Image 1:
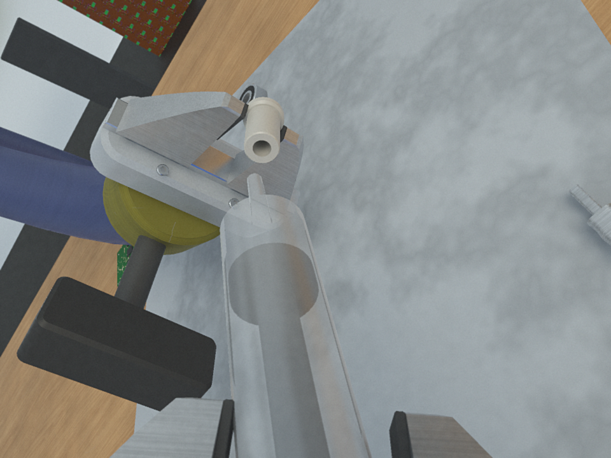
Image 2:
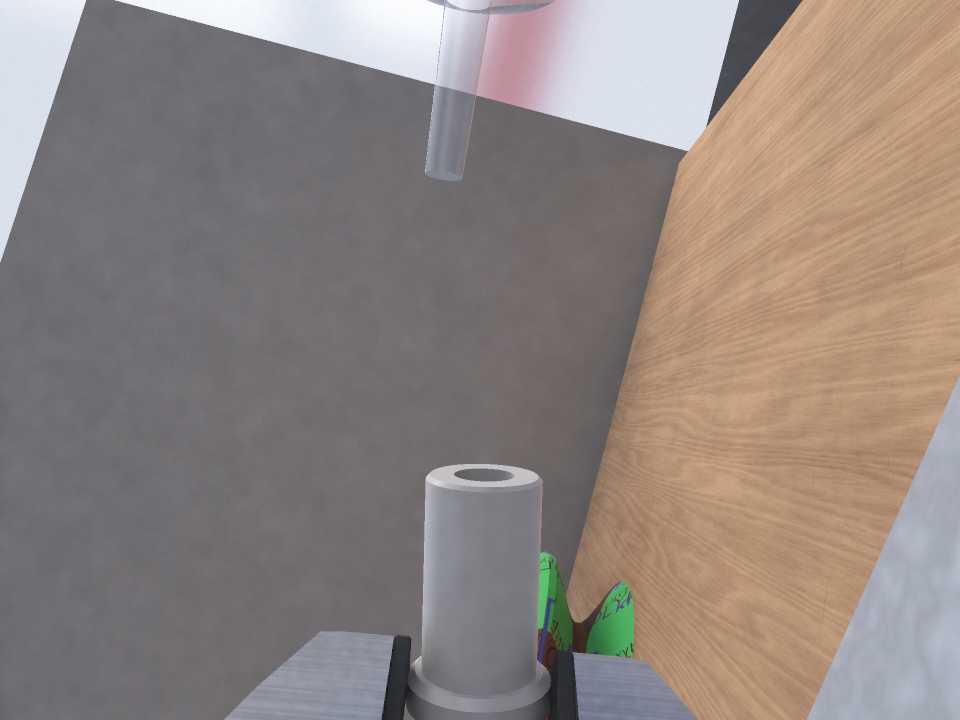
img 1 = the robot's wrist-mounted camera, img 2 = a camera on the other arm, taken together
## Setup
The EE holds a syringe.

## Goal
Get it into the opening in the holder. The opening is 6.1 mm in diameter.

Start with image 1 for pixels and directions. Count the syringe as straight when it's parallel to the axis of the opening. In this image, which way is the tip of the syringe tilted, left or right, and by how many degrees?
Left, 7.7 degrees
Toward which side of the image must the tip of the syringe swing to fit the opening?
Right
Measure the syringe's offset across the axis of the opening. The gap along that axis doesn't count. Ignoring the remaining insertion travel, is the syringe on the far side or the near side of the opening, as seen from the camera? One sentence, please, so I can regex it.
It is on the near side.
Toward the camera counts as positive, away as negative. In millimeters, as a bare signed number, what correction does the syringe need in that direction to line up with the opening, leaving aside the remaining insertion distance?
-8
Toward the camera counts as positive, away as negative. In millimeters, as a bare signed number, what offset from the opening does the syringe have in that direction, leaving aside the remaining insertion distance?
8
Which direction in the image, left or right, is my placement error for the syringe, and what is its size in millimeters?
Left, 2 mm
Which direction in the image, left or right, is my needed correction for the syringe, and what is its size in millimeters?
Right, 2 mm
